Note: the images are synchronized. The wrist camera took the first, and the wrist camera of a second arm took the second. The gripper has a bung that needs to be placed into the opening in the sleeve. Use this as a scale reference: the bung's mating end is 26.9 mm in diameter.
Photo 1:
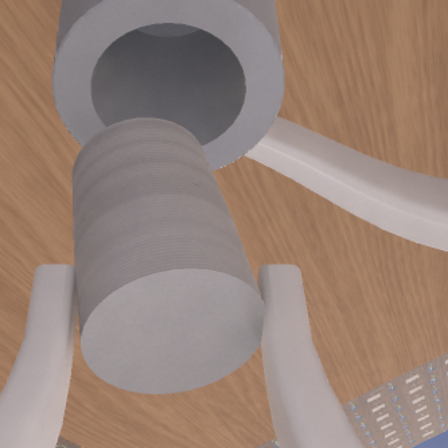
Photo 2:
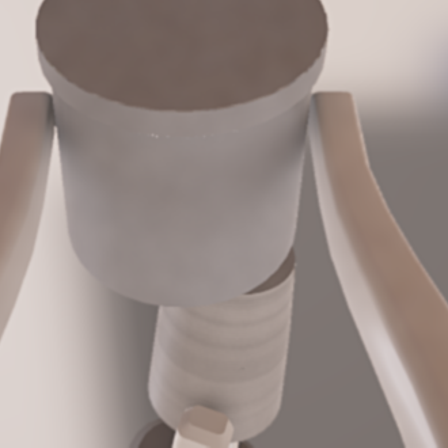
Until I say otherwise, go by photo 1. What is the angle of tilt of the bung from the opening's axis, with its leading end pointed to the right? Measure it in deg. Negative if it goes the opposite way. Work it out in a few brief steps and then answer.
Leading end at [139, 173]
30 mm back along its center line: [166, 295]
If it were straight, that would be at [135, 300]
The difference has a component of 30.3 px to the right
At about 6.37 px/mm, that's 30.3 / 6.37 = 4.8 mm
Its tail end leans asin(4.8 / 30) = 9° that way, so its leading end points to the left
So: -9
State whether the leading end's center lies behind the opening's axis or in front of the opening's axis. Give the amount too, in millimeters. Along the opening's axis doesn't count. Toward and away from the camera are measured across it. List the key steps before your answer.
Photo 1: leading end at [139, 173], opening at [168, 91]
Photo 2: leading end at [233, 251], opening at [181, 217]
Let g be the gap along the axis, d the offset away from photo 1's camera, and s the offset to the right in photo 1
s ≈ -4.9 mm
In photo 1 it looks 14.1 mm out along the axis: 0.59 g + 0.81 d + 0.02 s = 14.1
In photo 2 it looks 10.0 mm across the axis (right is positive): 0.96 d - 0.28 s = 10.0
Solving: g = 11.7 mm, d = 9.0 mm
So: behind, 9.0 mm
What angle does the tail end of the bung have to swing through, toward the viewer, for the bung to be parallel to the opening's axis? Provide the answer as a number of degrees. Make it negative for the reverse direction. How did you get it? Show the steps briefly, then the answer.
If it were straight, the bung would be seen about 41° from end-on
It's seen about 40° from end-on
Its tail end leans 41 - 40 = 1° toward the viewer, so its leading end points away from the viewer
So: -1
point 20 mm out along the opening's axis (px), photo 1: [168, 165]
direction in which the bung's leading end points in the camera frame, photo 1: [-0.16, -0.74, 0.65]
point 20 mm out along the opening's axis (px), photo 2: [181, 287]
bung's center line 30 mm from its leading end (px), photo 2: [218, 361]
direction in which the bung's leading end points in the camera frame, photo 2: [0.07, -0.84, -0.54]
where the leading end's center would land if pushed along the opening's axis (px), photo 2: [235, 208]
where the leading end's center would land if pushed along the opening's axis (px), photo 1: [140, 131]
